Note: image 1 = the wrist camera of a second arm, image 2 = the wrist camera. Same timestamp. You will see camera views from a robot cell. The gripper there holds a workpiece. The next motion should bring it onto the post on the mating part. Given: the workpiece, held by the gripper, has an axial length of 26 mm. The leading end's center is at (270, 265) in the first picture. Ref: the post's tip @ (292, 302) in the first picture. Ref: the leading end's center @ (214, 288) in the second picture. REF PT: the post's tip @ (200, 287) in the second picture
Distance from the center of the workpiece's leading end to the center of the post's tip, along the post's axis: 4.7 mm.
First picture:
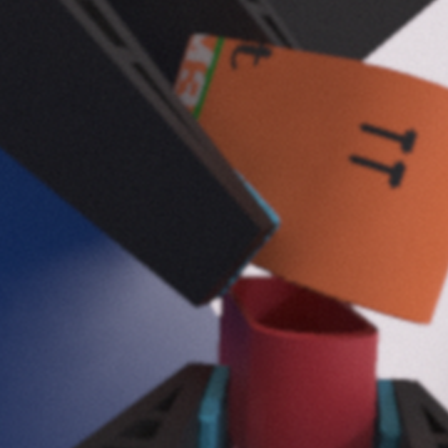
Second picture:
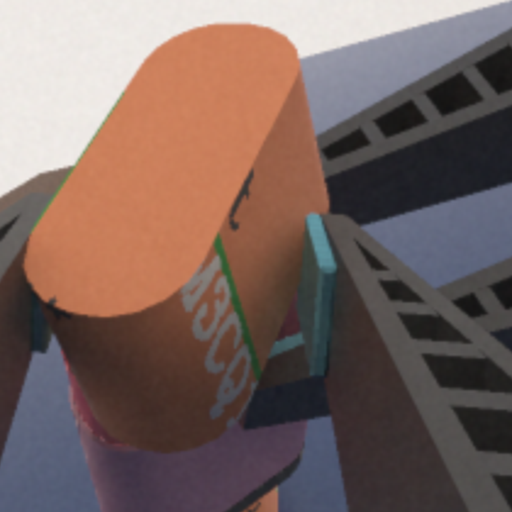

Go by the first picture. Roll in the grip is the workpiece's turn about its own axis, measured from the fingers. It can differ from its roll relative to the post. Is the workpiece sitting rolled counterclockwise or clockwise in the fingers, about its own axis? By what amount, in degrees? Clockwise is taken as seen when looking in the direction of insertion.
clockwise, 22°
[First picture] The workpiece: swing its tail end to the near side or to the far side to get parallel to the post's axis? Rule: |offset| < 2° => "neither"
near side
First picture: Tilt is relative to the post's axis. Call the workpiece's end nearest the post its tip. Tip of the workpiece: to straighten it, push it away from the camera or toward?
Away
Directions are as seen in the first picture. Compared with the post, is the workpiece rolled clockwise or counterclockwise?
counterclockwise
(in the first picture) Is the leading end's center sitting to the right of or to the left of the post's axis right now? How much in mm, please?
left, 3 mm
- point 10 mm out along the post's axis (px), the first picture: (296, 225)
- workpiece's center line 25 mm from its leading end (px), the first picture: (333, 80)
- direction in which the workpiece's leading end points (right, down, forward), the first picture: [-0.32, 0.95, 0.05]
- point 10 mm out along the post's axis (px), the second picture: (200, 251)
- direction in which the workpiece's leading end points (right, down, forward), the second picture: [0.27, 0.77, 0.58]
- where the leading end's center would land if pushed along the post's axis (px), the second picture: (214, 304)
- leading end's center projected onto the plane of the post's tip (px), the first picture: (268, 301)
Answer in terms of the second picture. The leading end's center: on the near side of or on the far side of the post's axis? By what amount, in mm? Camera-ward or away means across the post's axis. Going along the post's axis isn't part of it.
near side, 3 mm
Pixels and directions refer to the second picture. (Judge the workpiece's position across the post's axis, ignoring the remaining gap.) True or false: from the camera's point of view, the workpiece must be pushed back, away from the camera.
True
